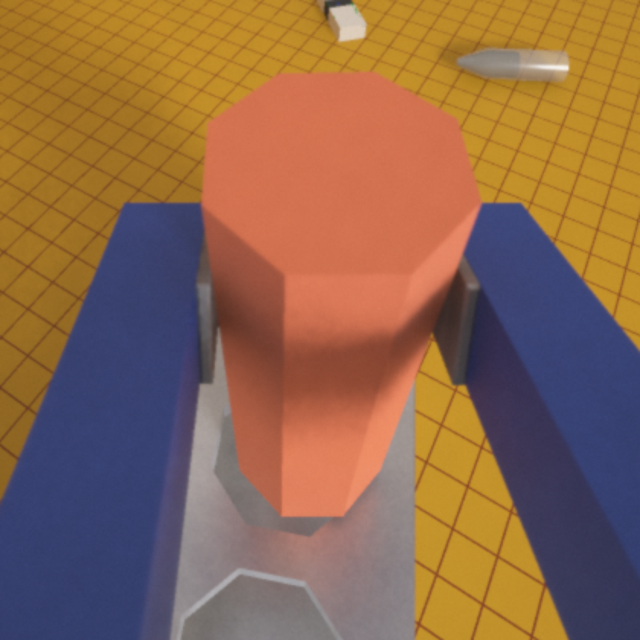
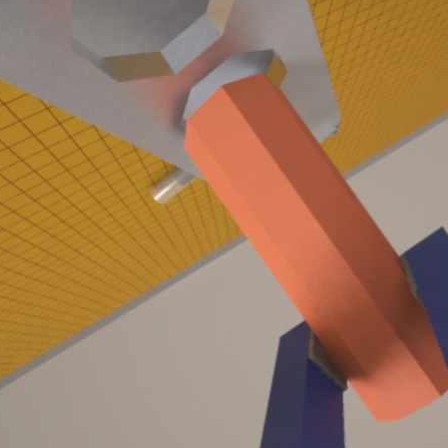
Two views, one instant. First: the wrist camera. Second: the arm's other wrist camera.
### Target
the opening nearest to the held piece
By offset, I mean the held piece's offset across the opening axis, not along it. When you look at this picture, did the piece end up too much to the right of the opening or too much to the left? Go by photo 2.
left
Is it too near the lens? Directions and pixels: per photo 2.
No
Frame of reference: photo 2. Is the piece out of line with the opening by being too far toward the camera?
No
